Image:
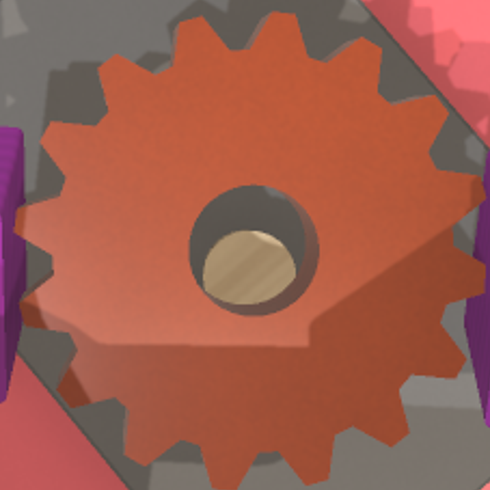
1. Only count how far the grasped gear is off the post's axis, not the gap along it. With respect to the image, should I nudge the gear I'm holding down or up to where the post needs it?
down
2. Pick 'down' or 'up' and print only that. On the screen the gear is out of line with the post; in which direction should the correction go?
down
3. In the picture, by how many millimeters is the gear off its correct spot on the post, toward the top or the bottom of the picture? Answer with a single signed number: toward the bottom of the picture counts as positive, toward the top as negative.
-4.7 mm
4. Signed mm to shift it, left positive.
-1.2 mm
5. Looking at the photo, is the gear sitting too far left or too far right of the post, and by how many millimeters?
Too far left, 1.2 mm
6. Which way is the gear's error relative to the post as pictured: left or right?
Left
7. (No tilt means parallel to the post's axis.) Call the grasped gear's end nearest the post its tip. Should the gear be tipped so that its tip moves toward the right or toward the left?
Its tip should move toward the right.
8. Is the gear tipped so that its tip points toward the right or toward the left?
Its tip points toward the left.
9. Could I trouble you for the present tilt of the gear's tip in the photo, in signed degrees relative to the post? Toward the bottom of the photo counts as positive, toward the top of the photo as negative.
-4°
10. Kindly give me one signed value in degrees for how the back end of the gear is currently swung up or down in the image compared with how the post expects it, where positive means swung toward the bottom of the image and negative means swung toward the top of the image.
+4°
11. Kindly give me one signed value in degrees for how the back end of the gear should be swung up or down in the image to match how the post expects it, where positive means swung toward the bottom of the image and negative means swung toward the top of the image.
-4°
